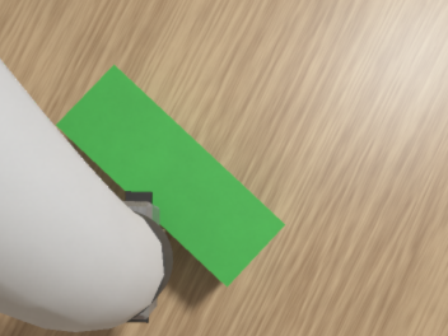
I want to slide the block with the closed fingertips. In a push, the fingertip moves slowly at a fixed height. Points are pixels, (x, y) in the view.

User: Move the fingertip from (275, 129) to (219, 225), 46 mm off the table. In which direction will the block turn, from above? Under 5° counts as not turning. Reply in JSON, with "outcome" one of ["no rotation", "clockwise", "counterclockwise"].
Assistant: {"outcome": "clockwise"}
